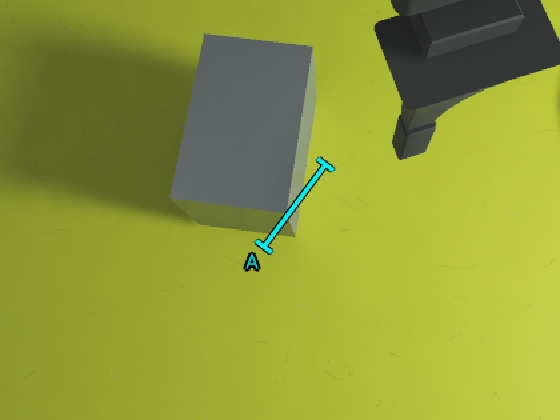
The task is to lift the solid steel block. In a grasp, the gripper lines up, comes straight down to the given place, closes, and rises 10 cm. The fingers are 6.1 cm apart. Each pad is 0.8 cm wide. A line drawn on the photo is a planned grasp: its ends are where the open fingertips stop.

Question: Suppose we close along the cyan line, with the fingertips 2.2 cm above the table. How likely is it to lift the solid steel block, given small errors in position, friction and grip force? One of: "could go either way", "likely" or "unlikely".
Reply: unlikely
